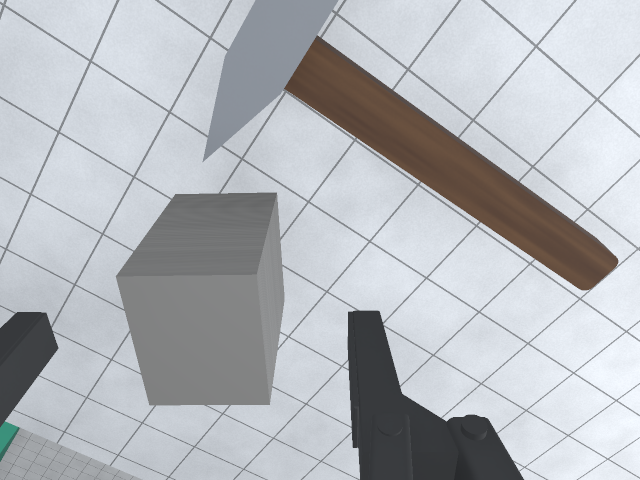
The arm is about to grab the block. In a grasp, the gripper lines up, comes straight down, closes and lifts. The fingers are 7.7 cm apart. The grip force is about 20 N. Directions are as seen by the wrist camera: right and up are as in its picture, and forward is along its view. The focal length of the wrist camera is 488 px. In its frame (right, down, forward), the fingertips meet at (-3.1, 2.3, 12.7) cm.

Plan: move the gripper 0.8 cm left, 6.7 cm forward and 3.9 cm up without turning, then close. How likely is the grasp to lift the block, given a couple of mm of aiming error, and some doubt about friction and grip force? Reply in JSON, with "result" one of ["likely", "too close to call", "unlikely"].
{"result": "too close to call"}

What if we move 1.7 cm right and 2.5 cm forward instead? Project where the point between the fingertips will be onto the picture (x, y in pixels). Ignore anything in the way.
(274, 315)

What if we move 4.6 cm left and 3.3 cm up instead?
(23, 202)

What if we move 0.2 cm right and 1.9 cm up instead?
(206, 258)

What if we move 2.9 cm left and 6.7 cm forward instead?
(168, 298)
